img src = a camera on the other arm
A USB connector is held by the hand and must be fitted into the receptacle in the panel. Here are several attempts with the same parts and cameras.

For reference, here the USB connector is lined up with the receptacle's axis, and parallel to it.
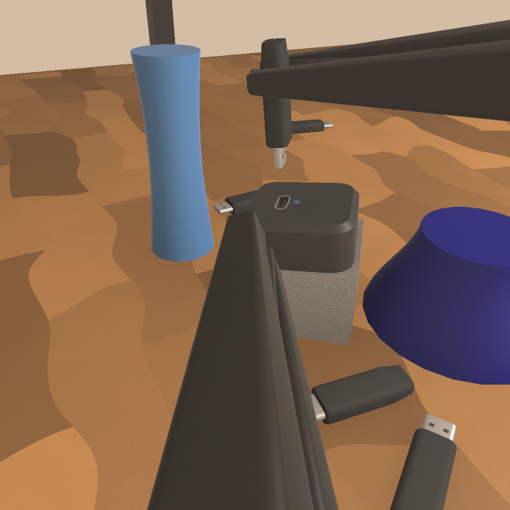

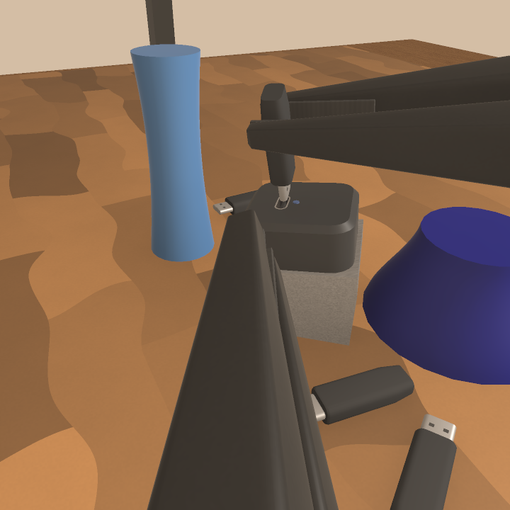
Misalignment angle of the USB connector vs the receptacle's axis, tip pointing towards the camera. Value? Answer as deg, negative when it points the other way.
-16
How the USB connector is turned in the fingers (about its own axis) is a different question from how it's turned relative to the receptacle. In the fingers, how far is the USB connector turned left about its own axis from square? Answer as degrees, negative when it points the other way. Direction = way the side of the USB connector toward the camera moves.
0
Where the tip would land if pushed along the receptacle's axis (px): [285, 203]

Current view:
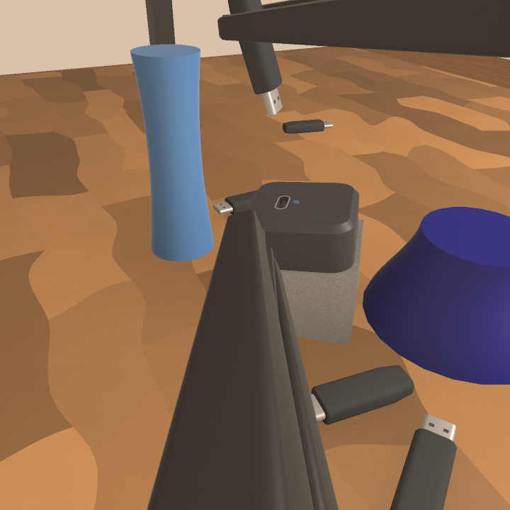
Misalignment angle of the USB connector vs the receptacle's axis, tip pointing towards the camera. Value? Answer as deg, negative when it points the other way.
3
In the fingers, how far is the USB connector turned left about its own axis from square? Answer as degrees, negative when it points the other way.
6
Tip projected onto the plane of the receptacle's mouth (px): [280, 197]

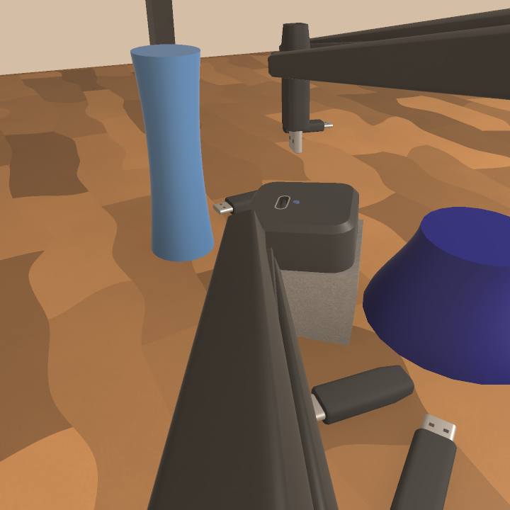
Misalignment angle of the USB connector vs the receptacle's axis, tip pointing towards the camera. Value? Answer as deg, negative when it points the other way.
2
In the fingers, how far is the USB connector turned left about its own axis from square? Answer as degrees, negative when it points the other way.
-25
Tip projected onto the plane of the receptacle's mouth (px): [297, 196]

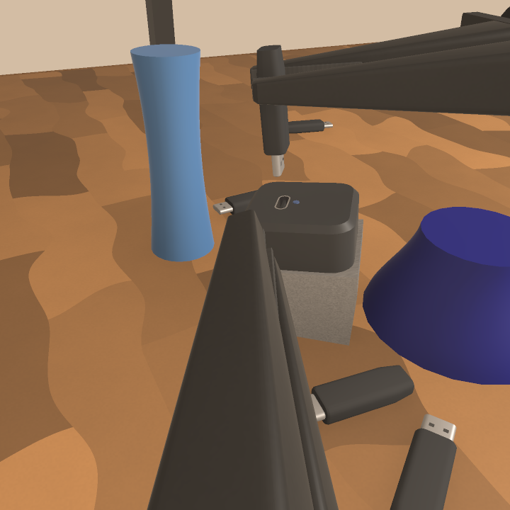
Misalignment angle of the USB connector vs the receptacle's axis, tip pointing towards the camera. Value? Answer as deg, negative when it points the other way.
0
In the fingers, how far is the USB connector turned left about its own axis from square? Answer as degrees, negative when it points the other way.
14
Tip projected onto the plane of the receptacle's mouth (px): [280, 206]

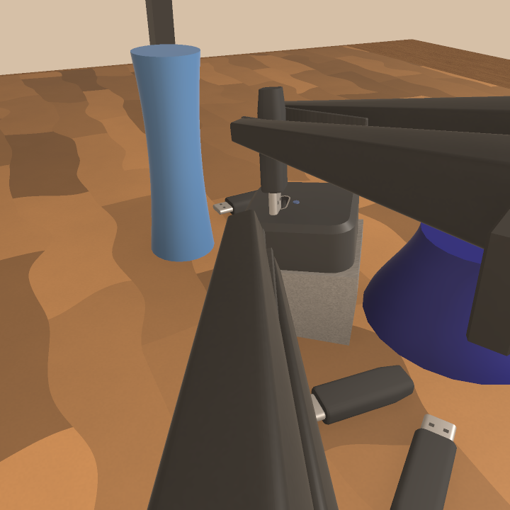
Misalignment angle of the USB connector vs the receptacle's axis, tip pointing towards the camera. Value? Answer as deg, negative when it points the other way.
8
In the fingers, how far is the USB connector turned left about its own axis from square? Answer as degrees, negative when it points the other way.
-27
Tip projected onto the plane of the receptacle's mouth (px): [275, 218]

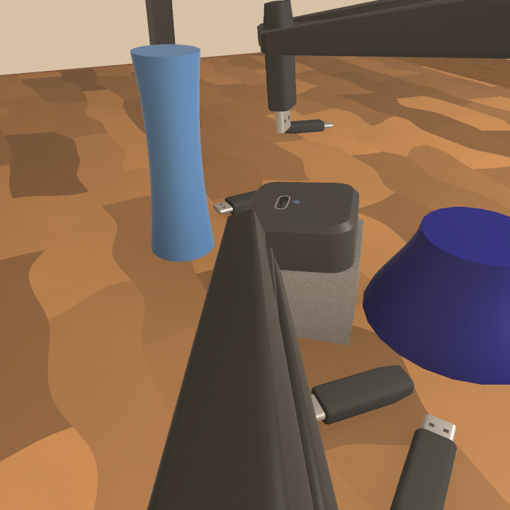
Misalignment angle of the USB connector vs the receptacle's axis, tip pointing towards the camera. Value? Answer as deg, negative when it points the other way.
0
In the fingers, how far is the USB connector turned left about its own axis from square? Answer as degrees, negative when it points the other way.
24
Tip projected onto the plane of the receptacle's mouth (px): [286, 193]

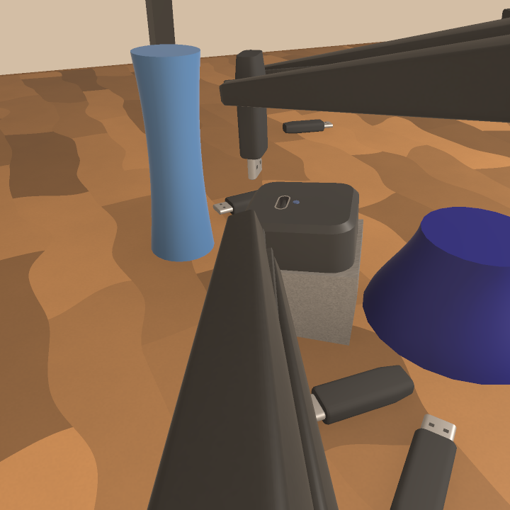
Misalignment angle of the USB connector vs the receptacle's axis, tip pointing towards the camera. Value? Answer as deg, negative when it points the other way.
-3
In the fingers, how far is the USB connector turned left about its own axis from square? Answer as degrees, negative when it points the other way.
3
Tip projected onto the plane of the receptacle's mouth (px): [258, 206]
